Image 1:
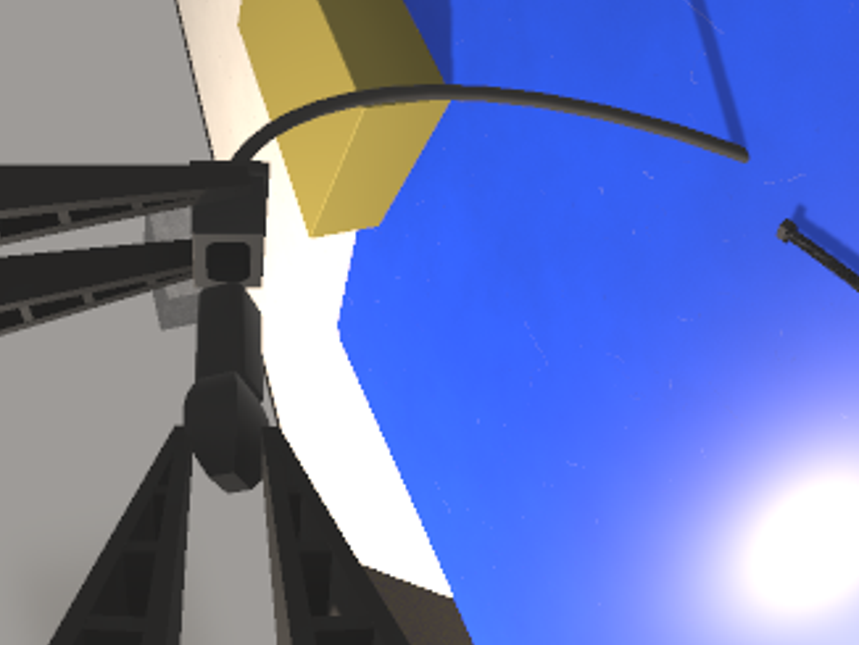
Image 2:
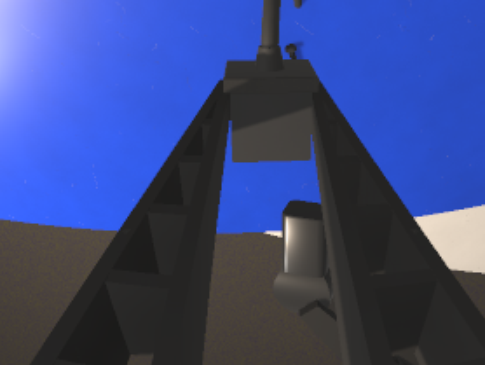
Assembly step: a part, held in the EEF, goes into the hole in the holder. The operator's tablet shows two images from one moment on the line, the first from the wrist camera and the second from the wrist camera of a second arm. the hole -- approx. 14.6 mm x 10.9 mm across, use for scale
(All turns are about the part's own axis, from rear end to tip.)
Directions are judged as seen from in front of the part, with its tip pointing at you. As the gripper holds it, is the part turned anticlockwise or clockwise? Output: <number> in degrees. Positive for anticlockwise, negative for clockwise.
-23

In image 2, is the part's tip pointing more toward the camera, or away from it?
Toward

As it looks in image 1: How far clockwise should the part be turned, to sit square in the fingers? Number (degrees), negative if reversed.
+23

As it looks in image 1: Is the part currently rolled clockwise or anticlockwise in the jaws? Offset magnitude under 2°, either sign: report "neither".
Anticlockwise

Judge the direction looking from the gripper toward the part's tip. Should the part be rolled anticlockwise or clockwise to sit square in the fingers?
Clockwise
